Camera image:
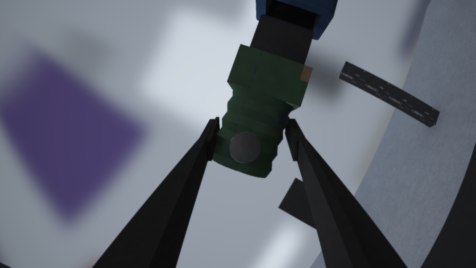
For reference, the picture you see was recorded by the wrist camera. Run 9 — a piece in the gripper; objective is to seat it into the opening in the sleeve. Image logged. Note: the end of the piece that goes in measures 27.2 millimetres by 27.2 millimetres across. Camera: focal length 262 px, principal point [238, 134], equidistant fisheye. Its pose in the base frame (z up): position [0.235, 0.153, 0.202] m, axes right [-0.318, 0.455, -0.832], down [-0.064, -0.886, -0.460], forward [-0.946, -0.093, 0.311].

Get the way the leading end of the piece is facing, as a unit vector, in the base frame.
[0.00, 0.99, 0.15]
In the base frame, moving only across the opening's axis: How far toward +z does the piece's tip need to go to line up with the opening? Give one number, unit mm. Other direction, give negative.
0
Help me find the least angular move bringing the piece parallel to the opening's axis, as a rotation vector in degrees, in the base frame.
[0, 0, 0]
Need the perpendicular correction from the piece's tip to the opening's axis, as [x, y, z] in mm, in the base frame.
[0.3, 0.0, -0.3]
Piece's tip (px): [285, 31]
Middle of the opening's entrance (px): [290, 17]
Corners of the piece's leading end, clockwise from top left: [263, 14], [313, 30], [304, 46], [262, 32]
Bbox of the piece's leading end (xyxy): [262, 14, 313, 46]
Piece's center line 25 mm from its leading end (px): [271, 73]
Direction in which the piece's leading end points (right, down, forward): [0.33, -0.94, -0.05]
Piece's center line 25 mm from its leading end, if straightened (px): [271, 73]
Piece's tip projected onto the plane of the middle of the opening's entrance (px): [290, 17]
